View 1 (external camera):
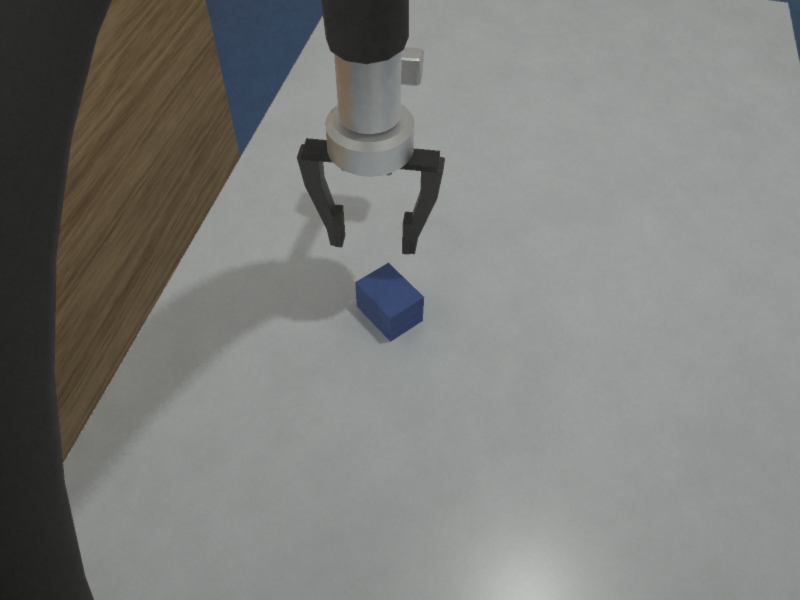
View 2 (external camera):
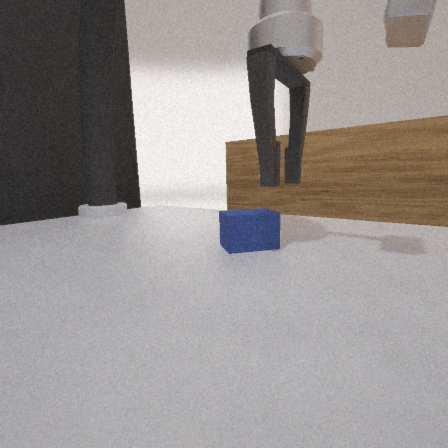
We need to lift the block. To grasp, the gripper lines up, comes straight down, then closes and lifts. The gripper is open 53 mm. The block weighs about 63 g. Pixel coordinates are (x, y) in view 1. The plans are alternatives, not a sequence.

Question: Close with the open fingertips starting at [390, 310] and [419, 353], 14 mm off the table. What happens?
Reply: A finger hits the block on the way in.

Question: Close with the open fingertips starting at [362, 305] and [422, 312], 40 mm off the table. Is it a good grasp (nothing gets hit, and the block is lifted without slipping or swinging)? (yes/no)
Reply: no

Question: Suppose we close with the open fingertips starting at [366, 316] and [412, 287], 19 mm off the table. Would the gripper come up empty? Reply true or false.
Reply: false

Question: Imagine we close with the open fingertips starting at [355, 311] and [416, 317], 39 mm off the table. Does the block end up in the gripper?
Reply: No.

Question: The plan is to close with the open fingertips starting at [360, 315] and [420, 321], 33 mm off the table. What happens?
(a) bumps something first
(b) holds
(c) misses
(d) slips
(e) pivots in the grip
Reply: d

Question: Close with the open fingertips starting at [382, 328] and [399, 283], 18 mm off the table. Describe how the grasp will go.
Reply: A finger hits the block on the way in.
